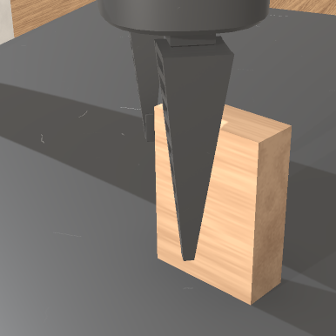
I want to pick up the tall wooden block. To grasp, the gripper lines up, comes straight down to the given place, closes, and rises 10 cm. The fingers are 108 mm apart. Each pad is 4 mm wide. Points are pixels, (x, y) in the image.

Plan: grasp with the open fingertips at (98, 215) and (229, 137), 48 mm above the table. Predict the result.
It's held firmly, and lifts cleanly.
